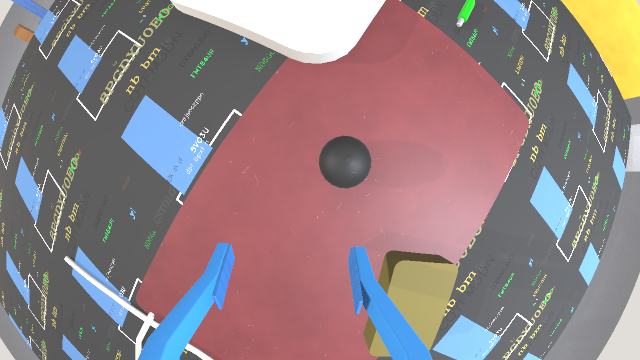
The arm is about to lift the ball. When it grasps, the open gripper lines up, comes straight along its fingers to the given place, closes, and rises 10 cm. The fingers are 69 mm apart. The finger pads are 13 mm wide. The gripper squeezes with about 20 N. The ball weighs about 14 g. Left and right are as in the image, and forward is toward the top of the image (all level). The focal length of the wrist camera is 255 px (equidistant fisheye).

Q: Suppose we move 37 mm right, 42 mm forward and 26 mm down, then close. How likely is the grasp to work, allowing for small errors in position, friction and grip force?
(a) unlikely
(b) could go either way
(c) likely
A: b
